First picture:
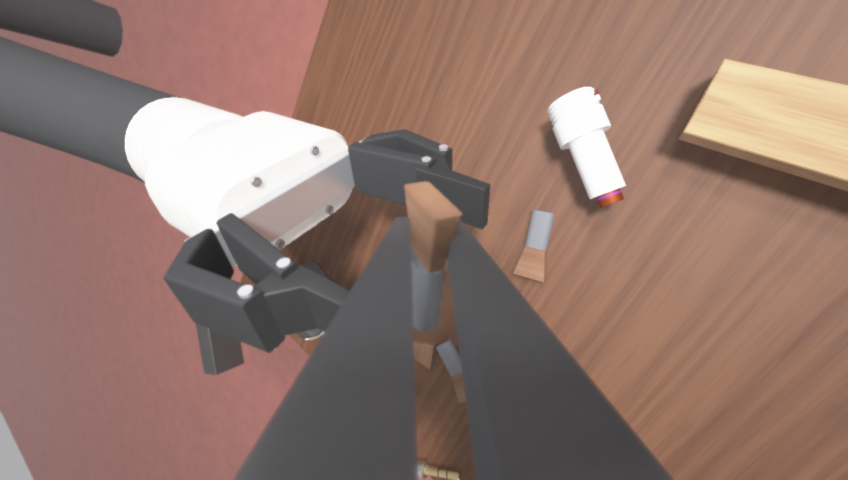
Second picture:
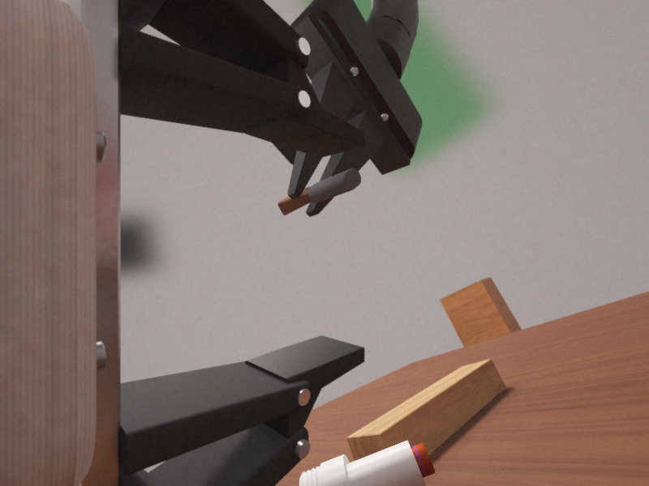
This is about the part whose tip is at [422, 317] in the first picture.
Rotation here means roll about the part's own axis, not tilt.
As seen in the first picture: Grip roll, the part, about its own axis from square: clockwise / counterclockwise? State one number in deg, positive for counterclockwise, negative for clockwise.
+22.3
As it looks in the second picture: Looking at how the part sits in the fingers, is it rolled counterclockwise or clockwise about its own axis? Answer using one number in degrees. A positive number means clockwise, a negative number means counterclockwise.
+22.3
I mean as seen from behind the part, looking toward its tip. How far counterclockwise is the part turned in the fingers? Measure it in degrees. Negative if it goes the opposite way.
+22.3
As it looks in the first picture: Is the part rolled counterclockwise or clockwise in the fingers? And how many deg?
Counterclockwise, 22.3 deg
